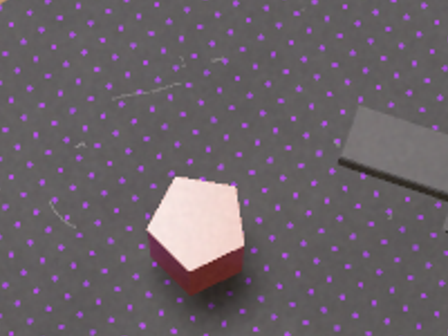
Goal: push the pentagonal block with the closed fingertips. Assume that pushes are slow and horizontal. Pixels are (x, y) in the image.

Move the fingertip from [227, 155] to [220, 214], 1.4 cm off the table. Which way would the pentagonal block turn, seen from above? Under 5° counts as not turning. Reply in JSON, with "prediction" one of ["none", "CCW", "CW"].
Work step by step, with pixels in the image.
In the image, it goes mostly down.
The center of mass is at [198, 235].
The push's line passes right of the center of mass.
Pushing down, right of the center of mass, turns it clockwise.
Answer: {"prediction": "CW"}
